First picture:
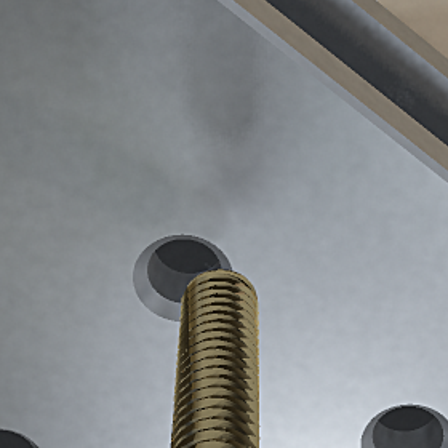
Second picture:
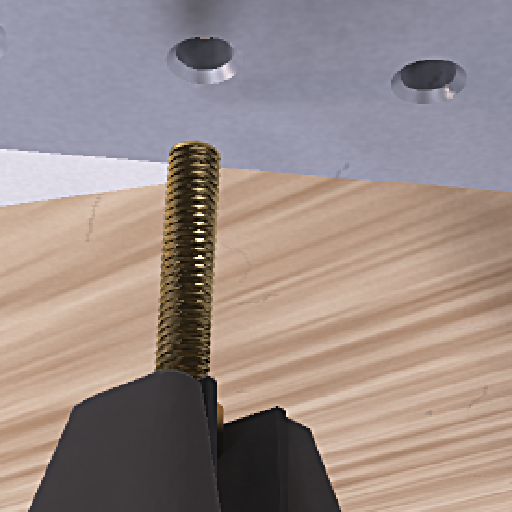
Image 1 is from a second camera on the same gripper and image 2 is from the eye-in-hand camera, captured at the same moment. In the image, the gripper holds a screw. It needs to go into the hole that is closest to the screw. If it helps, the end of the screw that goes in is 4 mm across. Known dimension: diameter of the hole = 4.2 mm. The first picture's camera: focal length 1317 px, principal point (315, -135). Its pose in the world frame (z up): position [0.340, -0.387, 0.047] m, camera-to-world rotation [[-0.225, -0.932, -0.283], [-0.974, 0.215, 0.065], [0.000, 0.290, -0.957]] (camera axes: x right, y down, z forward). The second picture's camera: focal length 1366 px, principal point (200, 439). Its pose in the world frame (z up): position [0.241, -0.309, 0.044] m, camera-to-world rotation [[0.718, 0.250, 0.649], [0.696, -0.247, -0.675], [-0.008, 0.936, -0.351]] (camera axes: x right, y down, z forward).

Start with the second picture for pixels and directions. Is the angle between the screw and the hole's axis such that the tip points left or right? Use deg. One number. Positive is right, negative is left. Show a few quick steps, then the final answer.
Tip at (194, 153)
10 mm back along its center line: (187, 275)
If it were straight, that would be at (193, 273)
The difference has a component of 5.6 px left
At about 13.86 px/mm, that's 5.6 / 13.86 = 0.4 mm
Its back end leans asin(0.4 / 10) = 2° that way, so its tip points right
=> +2
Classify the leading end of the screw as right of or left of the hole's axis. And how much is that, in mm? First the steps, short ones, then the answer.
Tip at (194, 153), hole at (204, 61)
Gap along the axis ≈ 5.6 mm
Pushed straight in, it lands at (195, 89)
Its miss has a component of 9.2 px left
Scale that way ≈ 13.36 px/mm
Offset = 9.2 / 13.36 = 0.7 mm
=> Left, 0.7 mm
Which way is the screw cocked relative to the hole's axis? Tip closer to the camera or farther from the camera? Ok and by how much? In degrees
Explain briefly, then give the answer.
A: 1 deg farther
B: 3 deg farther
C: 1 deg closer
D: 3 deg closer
If it were straight, the screw would be seen about 58° from end-on
It's seen about 59° from end-on
Its back end leans 59 - 58 = 1° farther from the camera, so its tip points closer to the camera
=> C
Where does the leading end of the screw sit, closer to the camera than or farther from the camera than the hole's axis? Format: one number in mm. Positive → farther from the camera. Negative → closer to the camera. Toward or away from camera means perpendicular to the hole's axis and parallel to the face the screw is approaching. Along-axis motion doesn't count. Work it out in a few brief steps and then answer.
The second picture: tip at (194, 153), hole at (204, 61)
The first picture: tip at (220, 300), hole at (183, 278)
Let g be the gap along the axis, d the offset away from the second picture's camera, and s the offset to the right in the second picture
s ≈ -0.7 mm
In the second picture it looks 6.6 mm out along the axis: 0.81 g + 0.59 d = 6.6
In the first picture it looks 0.8 mm out along the axis: 0.57 g - 0.75 d - 0.33 s = 0.8
Solving: g = 5.6 mm, d = 3.5 mm
=> +3.5
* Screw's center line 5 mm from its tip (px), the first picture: (218, 363)
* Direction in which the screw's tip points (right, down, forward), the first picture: [-0.05, -0.29, 0.96]
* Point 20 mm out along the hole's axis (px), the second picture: (202, 306)
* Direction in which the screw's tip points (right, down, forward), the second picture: [0.05, -0.94, 0.33]
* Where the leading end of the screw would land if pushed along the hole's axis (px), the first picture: (227, 238)
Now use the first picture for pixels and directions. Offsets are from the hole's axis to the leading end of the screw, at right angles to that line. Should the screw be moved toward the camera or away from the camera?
away from the camera
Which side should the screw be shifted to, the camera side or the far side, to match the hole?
The far side, 2.9 mm.
